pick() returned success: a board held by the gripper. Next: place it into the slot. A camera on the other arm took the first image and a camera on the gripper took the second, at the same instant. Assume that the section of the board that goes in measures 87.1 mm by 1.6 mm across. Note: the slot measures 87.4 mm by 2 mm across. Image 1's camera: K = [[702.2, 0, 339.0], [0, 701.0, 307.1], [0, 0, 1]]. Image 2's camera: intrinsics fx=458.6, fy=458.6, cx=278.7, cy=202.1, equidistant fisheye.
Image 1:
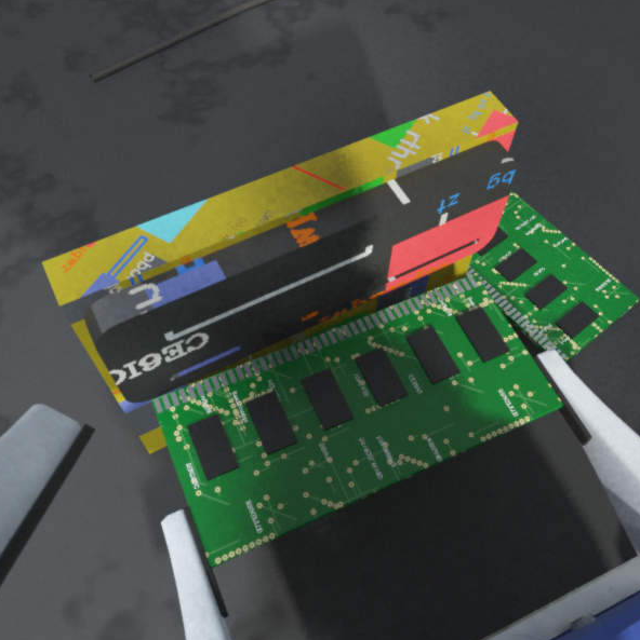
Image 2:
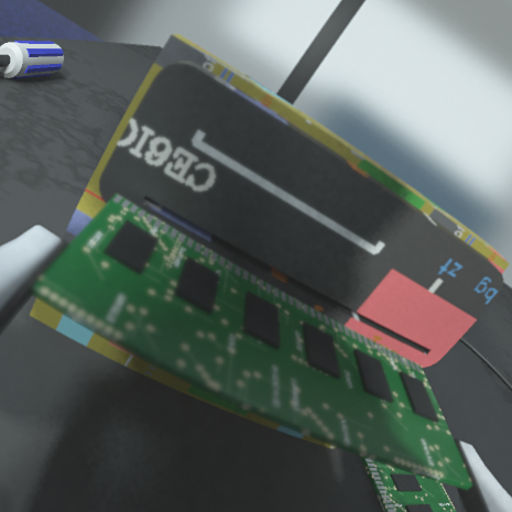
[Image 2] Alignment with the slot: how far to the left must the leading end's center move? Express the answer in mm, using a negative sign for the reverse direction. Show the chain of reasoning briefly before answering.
Leading end at [283, 295], slot at [305, 289]
Gap along the axis ≈ 5.1 mm
Pushed straight in, it lands at [281, 283]
Its miss has a component of 22.9 px to the left
Scale that way ≈ 4.17 px/mm
Offset = 22.9 / 4.17 = 5.5 mm
So: -5.5
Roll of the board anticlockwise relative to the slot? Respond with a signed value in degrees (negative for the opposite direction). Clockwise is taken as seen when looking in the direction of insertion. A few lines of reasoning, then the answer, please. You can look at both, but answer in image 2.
Across its leading end, its midline runs from [123, 201] to [413, 364]
Matched to the slot, that would run from [123, 201] to [413, 364]
So it's rolled about 0°
So: 0
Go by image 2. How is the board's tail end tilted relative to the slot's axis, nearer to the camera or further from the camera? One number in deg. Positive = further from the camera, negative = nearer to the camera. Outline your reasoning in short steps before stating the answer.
If it were straight, the board would be seen about 33° from end-on
It's seen about 31° from end-on
Its tail end leans 33 - 31 = 2° nearer to the camera, so its leading end points further from the camera
So: -2
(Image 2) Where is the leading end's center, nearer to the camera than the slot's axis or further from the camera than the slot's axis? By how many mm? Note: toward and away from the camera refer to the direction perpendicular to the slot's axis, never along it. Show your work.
Image 2: leading end at [283, 295], slot at [305, 289]
Image 1: leading end at [322, 333], slot at [334, 304]
Let g be the gap along the axis, d the offset away from image 2's camera, and s the offset to the right in image 2
s ≈ -5.5 mm
In image 2 it looks 0.1 mm out along the axis: 0.55 g + 0.84 d + 0.04 s = 0.1
In image 1 it looks 4.5 mm out along the axis: 0.9 g + 0.39 d - 0.2 s = 4.5
Solving: g = 5.0 mm, d = -2.9 mm
So: 2.9 mm nearer
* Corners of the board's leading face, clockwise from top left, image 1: [159, 395], [468, 275], [467, 278], [160, 398]
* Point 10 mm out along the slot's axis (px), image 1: [353, 336]
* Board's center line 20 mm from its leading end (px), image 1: [357, 402]
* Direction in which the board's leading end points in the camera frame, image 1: [-0.42, -0.79, 0.45]
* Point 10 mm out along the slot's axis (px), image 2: [311, 312]
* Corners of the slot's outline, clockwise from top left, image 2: [152, 199], [427, 348], [422, 352], [148, 206]
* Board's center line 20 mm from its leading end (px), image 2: [286, 347]
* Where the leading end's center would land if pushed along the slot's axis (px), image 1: [313, 317]
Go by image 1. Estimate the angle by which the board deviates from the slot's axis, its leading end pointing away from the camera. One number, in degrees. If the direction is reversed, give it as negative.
1
